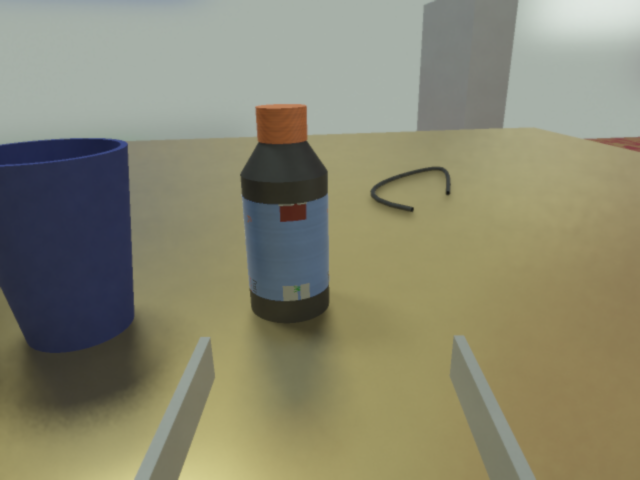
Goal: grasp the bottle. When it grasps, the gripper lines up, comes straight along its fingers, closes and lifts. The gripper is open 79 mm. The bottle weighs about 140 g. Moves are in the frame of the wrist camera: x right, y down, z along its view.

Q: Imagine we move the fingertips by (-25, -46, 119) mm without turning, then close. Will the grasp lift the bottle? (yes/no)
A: yes

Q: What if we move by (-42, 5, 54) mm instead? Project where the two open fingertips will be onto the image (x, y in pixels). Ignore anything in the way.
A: (149, 336) and (323, 335)

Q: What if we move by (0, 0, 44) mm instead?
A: (237, 330) and (421, 328)

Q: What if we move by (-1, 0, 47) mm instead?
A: (236, 328) and (418, 327)
